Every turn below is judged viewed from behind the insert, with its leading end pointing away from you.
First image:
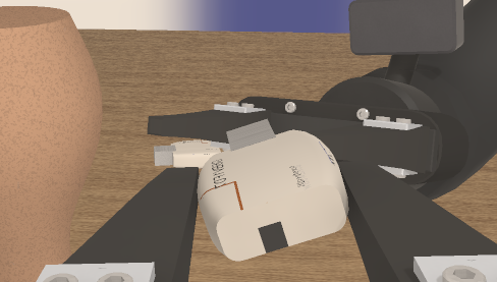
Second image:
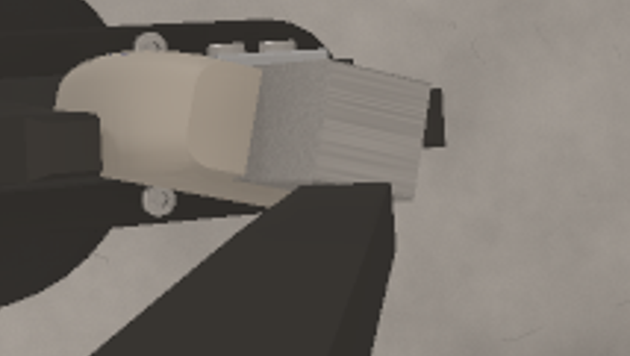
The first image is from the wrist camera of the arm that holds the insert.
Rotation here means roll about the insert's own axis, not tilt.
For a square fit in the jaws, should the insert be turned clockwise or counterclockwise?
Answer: Clockwise
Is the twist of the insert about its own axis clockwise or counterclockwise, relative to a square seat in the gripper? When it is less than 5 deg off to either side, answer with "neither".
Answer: Counterclockwise
